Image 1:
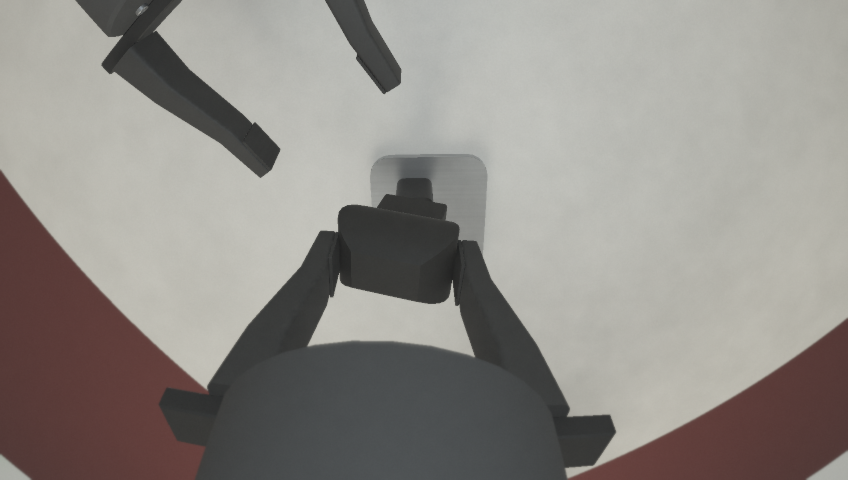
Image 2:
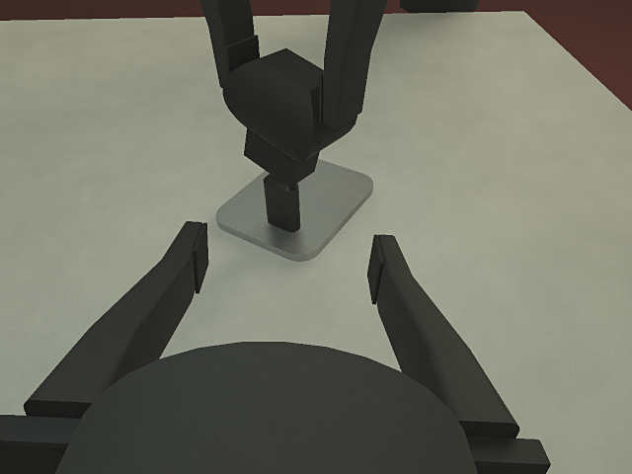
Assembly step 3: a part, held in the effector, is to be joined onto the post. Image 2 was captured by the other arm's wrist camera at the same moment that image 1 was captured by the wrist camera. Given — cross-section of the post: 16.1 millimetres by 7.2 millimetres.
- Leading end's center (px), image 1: (414, 216)
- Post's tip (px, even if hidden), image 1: (414, 207)
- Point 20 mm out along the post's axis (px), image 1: (413, 231)
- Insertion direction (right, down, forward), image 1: [-0.01, -0.50, 0.87]
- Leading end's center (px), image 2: (279, 163)
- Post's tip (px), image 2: (280, 179)
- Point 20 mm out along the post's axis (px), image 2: (277, 135)
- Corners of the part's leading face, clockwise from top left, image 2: (242, 154), (269, 140), (315, 171), (290, 188)
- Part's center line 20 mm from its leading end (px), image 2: (287, 120)
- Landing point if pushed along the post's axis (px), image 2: (280, 178)
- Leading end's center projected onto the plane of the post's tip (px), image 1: (414, 208)
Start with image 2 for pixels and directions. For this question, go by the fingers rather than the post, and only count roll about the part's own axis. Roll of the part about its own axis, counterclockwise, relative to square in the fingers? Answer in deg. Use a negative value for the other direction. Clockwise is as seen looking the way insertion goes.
0.4
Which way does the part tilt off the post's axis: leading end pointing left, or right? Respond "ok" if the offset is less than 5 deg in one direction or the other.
Left
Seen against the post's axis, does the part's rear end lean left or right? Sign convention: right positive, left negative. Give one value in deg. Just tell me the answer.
12.0
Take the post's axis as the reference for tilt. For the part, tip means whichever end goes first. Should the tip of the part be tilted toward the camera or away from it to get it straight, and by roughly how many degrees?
Toward the camera, 6.5°
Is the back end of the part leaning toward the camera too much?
Yes
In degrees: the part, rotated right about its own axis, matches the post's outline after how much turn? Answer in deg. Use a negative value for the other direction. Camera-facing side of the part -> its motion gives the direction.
5.7
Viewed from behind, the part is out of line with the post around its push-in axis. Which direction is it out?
Clockwise
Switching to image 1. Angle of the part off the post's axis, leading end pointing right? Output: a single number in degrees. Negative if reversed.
13.4
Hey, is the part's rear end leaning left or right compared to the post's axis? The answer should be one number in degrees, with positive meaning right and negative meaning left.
-13.4
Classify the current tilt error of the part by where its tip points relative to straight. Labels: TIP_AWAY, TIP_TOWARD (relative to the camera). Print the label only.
TIP_TOWARD
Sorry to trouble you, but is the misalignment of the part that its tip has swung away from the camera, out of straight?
No
